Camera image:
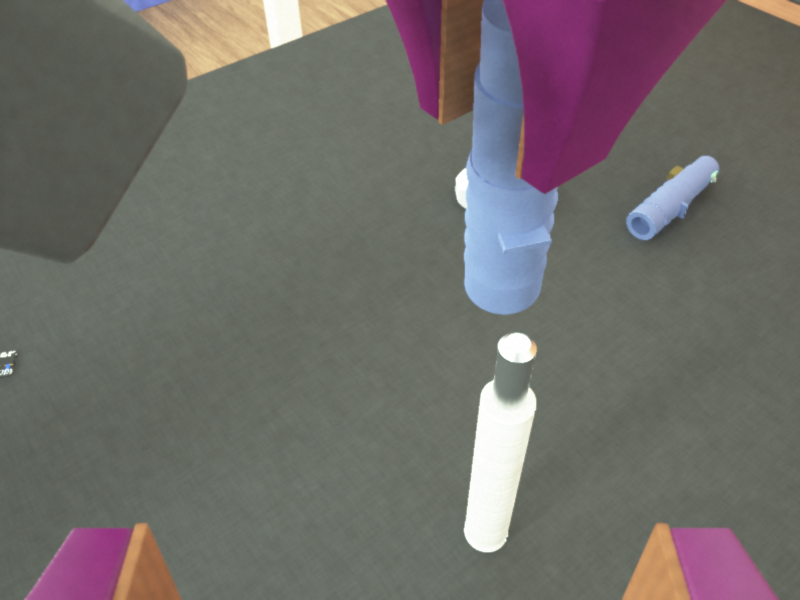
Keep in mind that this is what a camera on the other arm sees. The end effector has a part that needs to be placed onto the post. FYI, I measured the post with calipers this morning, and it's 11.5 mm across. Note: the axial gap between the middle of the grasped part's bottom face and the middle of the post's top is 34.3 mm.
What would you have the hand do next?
Tilt the part's upper end 7° to the far side, pivoting on its leading end. Move the part 7 mm right and 9 mm to the far side. Then slide it straight on.
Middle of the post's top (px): (518, 343)
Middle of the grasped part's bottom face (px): (502, 283)
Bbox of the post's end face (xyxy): [505, 333, 530, 353]
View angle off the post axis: 39°
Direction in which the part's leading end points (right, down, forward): [0.06, 0.58, 0.81]
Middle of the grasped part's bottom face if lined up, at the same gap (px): (531, 263)
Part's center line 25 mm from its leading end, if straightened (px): (512, 210)
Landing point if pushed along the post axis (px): (492, 362)
